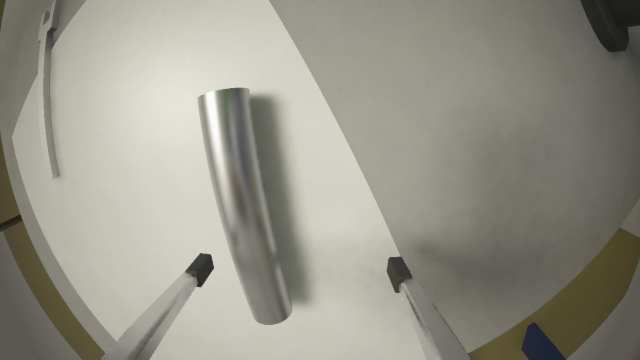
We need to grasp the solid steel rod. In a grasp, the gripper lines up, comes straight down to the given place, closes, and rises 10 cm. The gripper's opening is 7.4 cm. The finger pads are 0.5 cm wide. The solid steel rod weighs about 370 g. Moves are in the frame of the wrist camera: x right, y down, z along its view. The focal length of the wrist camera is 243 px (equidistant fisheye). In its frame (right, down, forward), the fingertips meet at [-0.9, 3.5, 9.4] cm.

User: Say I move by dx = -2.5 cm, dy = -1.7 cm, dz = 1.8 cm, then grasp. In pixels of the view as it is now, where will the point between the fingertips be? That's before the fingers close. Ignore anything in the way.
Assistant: [249, 218]

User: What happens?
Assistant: It's held firmly, and lifts cleanly.
